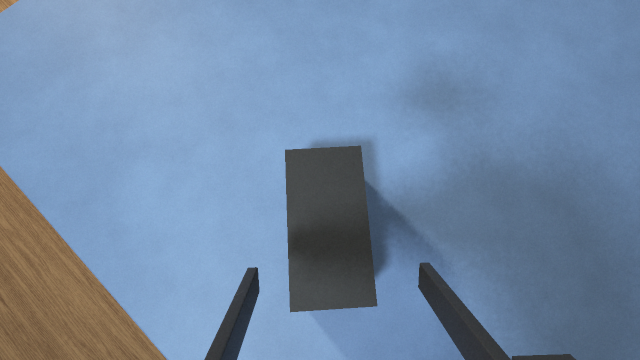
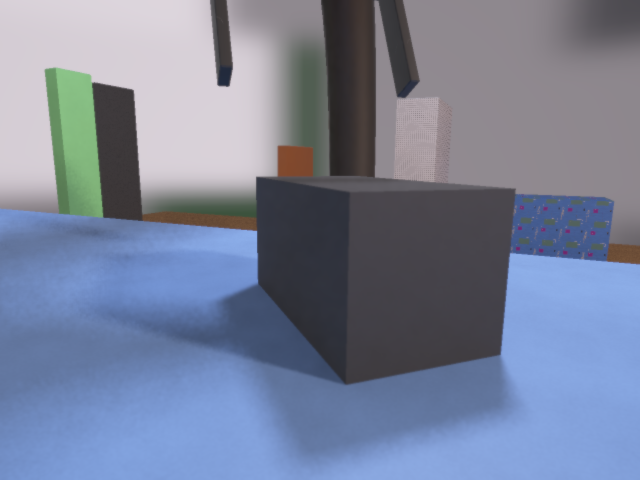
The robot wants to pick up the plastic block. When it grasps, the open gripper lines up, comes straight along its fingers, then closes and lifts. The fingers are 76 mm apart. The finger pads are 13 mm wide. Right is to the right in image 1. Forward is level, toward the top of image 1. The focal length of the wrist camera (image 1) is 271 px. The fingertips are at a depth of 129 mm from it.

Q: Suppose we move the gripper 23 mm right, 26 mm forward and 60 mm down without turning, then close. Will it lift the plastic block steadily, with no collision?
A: No
